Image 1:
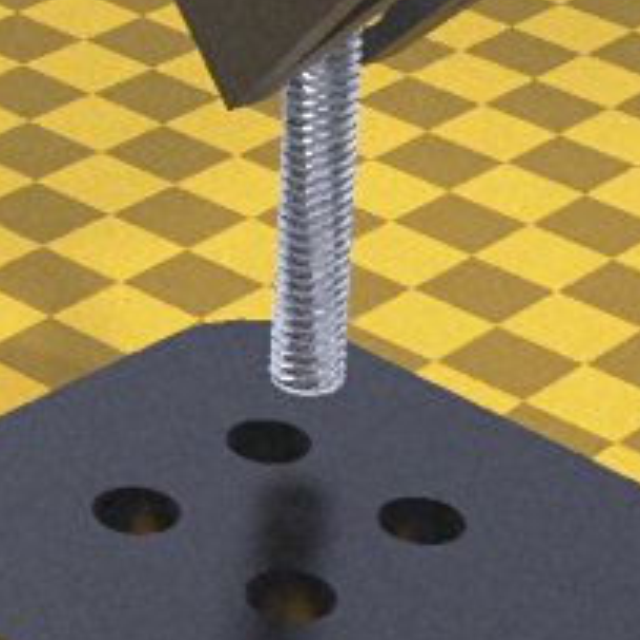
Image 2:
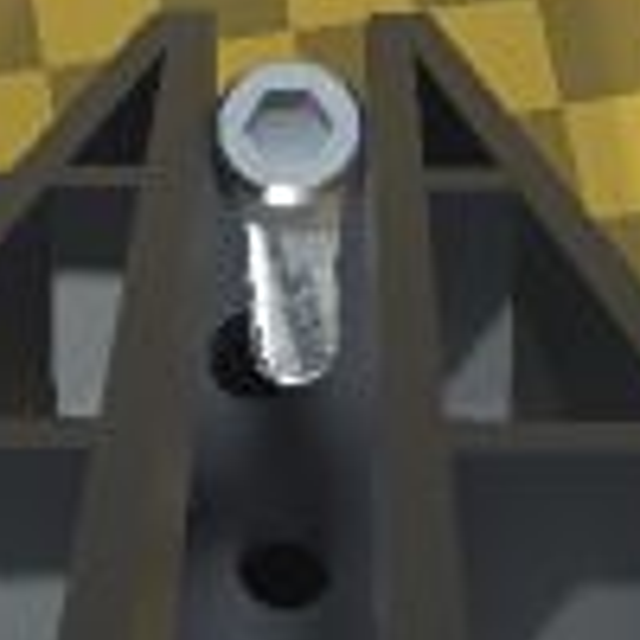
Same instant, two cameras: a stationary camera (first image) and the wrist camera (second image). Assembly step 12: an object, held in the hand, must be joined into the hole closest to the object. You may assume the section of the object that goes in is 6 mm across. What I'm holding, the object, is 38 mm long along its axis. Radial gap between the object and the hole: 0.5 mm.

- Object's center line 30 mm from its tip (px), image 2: (290, 178)
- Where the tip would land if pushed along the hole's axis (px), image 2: (290, 369)
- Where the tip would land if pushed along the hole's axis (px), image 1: (301, 437)
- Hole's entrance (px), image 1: (268, 441)
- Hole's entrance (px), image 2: (254, 355)
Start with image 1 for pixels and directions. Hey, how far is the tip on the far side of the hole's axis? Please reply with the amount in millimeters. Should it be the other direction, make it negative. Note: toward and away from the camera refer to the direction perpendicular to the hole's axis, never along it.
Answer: 1.1
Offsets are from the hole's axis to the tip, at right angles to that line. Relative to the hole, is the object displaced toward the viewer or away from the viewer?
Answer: Away from the viewer
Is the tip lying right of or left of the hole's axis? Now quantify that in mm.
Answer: Right, 2.6 mm
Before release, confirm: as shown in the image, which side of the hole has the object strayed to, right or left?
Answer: Right
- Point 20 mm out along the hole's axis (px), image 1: (289, 215)
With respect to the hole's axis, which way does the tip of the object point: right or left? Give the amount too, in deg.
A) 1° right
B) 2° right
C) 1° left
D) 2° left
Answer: B
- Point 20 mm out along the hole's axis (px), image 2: (263, 256)
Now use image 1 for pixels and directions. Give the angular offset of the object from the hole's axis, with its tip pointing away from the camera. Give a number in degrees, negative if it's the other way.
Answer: 2
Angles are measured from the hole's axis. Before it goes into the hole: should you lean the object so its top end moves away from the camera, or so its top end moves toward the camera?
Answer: away
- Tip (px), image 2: (293, 345)
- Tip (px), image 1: (306, 379)
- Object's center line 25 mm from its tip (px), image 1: (320, 93)
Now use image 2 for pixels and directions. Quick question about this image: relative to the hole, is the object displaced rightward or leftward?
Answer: It's displaced rightward.
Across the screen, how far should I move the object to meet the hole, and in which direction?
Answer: 2.7 mm to the left
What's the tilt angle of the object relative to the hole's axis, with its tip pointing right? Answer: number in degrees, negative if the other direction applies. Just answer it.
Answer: 3
